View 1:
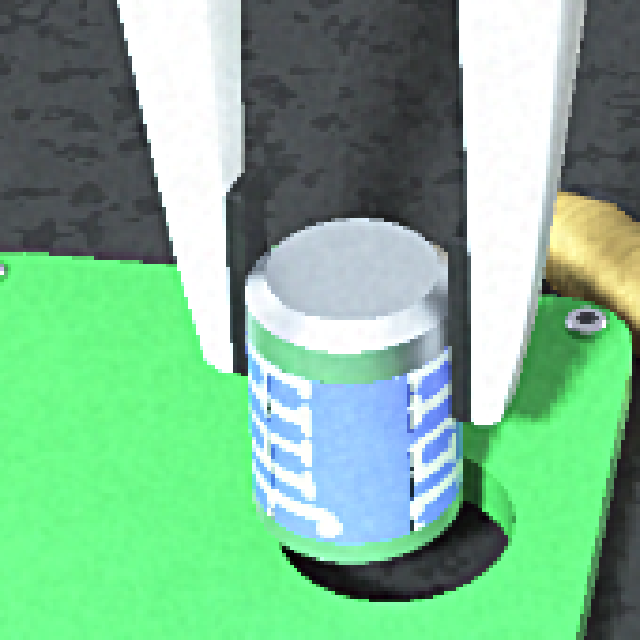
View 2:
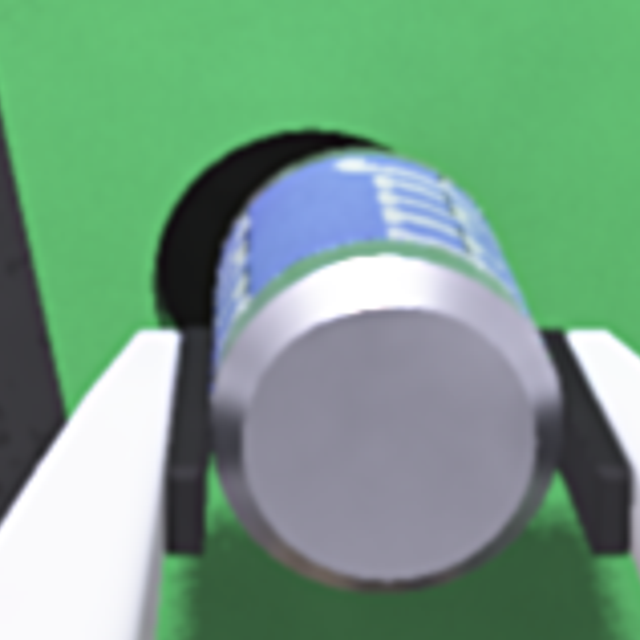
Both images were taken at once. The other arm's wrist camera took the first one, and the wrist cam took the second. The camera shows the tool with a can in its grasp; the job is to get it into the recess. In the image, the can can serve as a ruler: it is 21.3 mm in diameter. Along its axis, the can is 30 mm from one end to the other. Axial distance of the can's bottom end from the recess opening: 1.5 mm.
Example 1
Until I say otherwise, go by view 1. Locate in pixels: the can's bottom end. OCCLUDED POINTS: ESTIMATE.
(359, 508)
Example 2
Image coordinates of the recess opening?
(396, 521)
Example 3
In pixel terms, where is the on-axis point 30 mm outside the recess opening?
(390, 278)
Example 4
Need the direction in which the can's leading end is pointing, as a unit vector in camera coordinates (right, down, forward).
[-0.01, 0.91, 0.42]
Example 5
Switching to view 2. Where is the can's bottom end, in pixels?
(358, 278)
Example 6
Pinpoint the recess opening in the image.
(310, 283)
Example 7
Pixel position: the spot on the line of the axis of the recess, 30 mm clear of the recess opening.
(327, 452)
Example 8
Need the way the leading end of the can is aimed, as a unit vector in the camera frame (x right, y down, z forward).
[0.00, -0.19, 0.98]
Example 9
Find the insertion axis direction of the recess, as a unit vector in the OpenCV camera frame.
[0.00, -0.19, 0.98]
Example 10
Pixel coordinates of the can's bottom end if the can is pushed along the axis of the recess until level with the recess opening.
(357, 271)
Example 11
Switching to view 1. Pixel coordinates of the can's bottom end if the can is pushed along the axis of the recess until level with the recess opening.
(360, 520)
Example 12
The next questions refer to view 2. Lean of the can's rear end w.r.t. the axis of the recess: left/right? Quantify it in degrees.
0.0 deg
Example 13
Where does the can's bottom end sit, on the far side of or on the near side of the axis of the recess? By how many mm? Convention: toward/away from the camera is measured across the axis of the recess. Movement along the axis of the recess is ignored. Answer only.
near side, 0.5 mm
